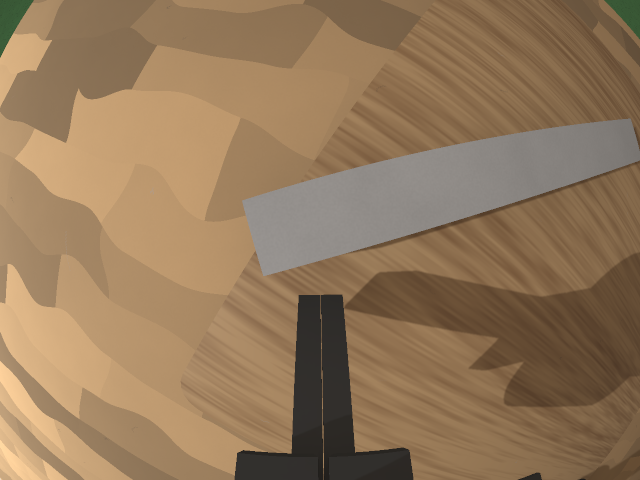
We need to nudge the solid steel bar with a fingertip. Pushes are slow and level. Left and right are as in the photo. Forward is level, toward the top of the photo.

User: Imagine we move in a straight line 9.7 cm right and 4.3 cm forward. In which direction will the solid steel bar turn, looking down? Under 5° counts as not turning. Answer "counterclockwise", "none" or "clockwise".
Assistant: none

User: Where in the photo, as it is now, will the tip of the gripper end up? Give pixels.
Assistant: (549, 192)

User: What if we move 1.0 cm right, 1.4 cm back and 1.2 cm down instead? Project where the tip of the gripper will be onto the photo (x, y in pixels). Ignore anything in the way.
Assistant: (346, 332)

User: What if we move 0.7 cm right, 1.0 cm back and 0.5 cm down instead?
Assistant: (339, 328)
